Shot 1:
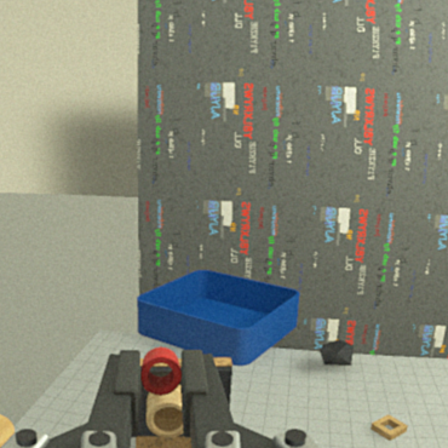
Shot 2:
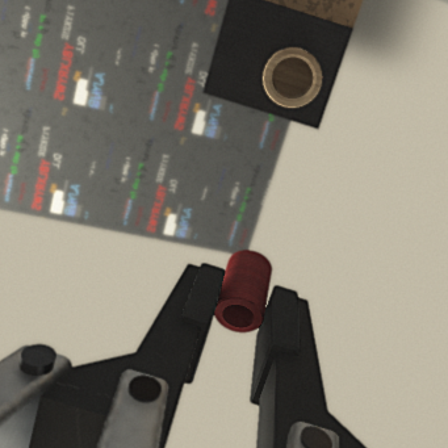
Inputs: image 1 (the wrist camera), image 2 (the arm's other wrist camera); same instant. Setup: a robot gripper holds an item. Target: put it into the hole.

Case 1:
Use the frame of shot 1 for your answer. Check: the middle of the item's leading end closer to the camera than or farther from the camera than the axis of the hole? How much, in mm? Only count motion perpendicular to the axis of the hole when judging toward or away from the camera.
44 mm closer
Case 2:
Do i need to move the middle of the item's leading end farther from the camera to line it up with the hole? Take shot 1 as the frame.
Yes
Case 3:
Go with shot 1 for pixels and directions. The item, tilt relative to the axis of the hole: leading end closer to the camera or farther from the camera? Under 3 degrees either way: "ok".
Farther
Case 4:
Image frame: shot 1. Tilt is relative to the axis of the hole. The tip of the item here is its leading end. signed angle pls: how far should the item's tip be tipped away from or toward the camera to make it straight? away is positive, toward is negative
-18°
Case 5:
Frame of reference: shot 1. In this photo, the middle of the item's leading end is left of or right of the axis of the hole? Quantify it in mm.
2 mm left
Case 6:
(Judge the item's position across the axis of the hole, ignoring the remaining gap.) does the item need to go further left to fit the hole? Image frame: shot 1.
no
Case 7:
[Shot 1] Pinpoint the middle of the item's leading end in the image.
(160, 365)
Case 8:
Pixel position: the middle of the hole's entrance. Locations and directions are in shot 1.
(168, 420)
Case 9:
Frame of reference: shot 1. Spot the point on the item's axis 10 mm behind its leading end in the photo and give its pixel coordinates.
(160, 372)
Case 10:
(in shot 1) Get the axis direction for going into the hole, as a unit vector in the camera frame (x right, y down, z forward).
[0.00, -0.25, 0.97]
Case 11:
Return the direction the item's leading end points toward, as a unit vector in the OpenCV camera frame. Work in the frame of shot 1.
[0.00, 0.05, 1.00]
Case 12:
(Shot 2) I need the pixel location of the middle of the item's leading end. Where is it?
(249, 267)
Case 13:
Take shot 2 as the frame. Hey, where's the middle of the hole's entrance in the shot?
(292, 78)
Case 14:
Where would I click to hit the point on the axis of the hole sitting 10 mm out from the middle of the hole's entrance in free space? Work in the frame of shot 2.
(292, 81)
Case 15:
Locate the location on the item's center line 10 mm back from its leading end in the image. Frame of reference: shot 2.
(242, 297)
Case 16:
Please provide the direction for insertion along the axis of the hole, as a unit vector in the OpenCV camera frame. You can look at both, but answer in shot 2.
[0.06, -0.24, 0.97]
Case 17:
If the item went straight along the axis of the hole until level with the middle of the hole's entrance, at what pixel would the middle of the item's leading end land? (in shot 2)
(258, 217)
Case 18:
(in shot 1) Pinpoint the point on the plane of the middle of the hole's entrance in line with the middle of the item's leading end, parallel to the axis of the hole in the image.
(160, 318)
